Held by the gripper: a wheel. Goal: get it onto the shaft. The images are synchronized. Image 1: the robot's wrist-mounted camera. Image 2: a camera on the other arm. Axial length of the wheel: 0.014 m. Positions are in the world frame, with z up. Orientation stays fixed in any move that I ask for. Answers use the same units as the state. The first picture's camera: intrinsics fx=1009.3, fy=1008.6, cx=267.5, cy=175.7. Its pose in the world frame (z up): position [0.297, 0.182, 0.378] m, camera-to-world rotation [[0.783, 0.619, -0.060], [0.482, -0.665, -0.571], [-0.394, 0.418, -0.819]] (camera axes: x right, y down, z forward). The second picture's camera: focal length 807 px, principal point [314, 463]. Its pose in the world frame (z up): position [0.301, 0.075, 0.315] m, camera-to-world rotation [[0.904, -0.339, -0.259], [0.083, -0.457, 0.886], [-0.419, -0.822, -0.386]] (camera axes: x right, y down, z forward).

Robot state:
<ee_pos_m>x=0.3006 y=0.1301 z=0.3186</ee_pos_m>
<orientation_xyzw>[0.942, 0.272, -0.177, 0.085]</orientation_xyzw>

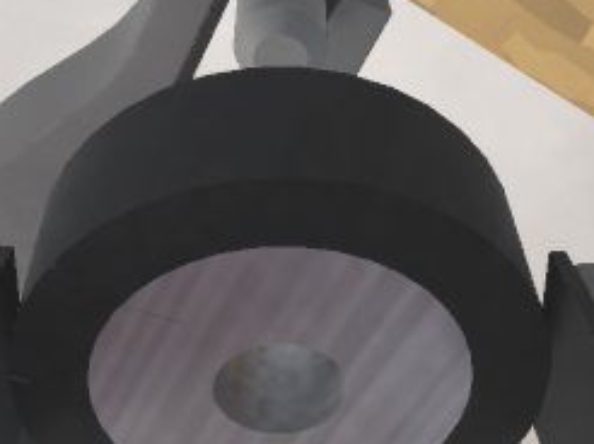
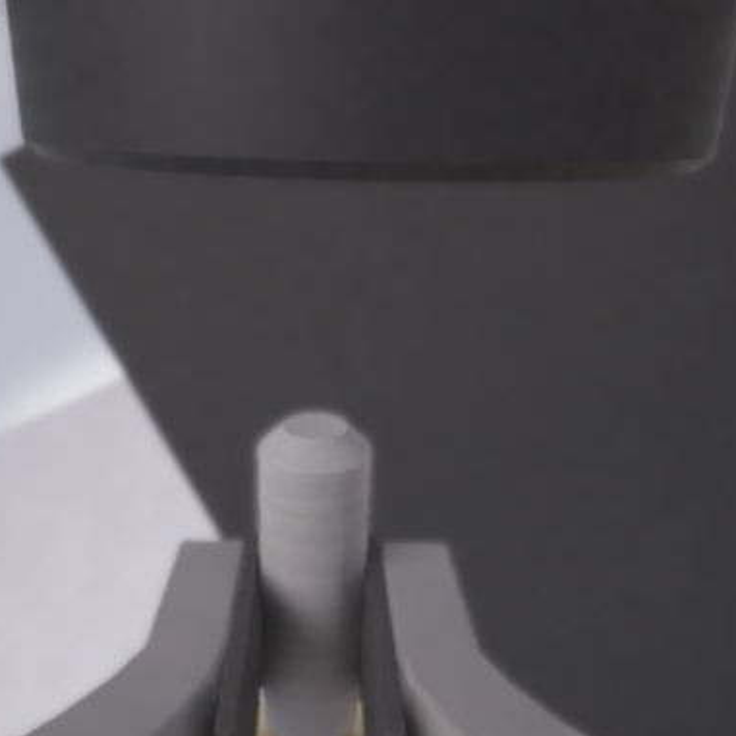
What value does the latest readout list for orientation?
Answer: [0.942, 0.272, -0.177, 0.085]
